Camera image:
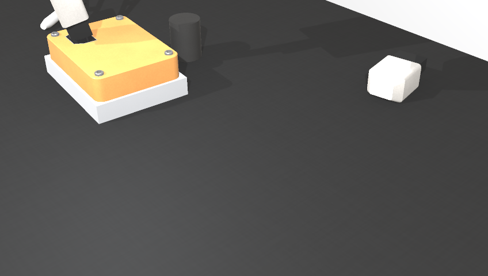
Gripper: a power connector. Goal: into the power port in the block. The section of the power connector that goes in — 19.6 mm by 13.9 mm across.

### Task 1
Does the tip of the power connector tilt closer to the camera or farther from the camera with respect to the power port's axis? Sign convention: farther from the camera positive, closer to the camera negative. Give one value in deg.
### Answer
15
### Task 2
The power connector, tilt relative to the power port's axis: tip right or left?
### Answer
Right
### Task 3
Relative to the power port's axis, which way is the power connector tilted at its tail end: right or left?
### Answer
Left
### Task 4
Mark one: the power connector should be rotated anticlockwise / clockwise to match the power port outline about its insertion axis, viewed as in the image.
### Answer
anticlockwise
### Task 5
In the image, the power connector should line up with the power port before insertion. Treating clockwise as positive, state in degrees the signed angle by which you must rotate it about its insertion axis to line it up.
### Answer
-11°
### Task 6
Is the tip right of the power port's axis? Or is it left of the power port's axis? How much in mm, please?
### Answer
0 mm
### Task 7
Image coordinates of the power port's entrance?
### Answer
(80, 37)
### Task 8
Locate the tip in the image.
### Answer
(78, 30)
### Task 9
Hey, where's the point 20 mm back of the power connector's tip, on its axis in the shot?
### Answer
(68, 6)
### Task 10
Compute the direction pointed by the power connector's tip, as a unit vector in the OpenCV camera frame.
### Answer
[0.13, 0.63, 0.76]
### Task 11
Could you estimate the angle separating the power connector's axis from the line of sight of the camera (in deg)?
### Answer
53°
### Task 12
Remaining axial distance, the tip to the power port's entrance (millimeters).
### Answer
5 mm
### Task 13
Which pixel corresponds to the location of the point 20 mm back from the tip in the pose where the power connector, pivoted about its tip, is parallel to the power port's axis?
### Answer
(74, 1)
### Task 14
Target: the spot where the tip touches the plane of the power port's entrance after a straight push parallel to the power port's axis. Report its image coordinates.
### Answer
(79, 37)
